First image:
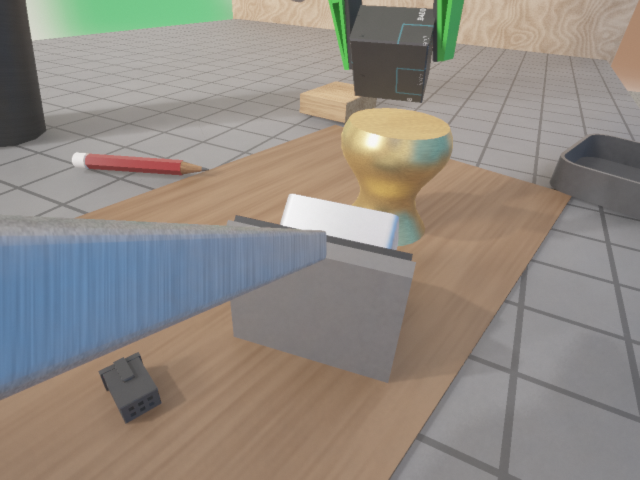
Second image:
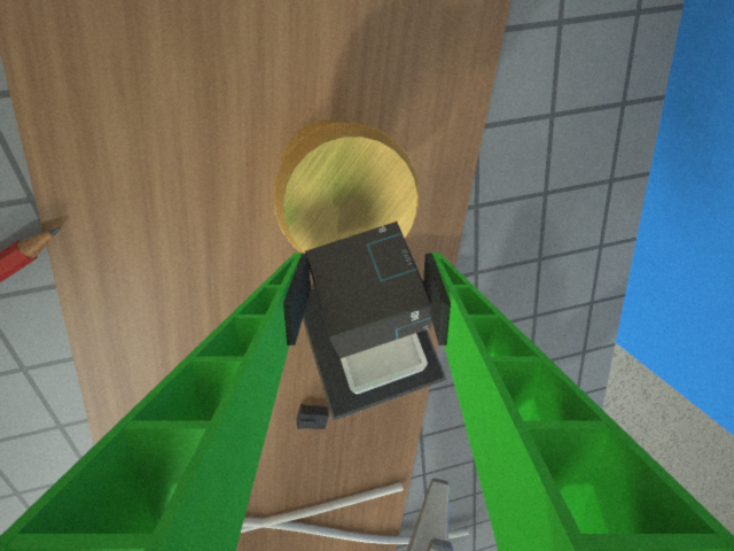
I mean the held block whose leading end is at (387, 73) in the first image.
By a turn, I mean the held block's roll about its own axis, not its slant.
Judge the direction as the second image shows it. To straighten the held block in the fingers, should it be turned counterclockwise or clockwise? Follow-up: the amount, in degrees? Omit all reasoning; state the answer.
18° clockwise
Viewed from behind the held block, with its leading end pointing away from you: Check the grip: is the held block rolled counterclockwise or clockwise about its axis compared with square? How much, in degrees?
18° counterclockwise
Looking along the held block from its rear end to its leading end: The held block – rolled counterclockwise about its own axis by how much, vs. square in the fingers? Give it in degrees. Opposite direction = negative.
18
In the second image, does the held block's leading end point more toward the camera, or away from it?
away
